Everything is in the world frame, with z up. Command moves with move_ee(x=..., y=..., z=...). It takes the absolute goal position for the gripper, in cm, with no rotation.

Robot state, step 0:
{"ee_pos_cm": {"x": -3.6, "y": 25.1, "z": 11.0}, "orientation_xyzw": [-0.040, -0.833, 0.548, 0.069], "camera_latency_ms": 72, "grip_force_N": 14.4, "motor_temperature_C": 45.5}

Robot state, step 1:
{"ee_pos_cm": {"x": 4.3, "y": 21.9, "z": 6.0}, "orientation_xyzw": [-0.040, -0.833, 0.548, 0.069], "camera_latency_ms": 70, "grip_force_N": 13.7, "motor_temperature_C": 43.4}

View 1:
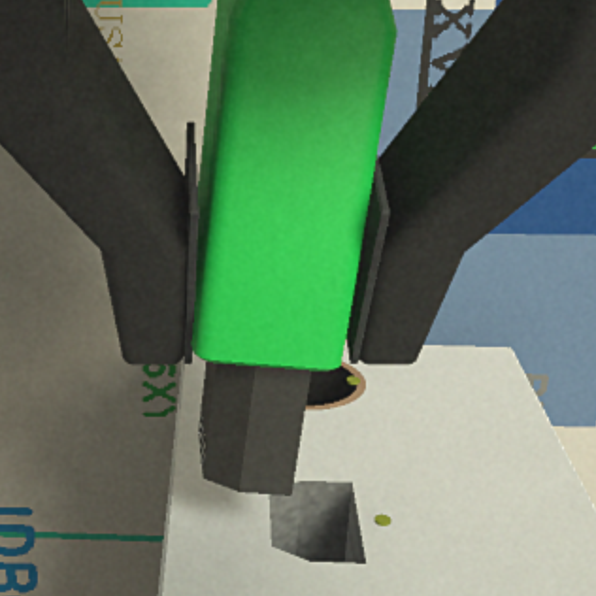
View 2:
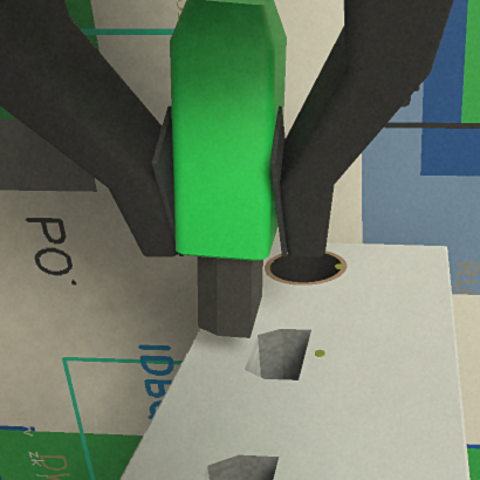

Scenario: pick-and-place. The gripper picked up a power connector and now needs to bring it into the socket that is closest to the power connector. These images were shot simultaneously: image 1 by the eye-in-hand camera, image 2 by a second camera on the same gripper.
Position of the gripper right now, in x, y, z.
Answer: {"x": 4.3, "y": 21.9, "z": 6.0}
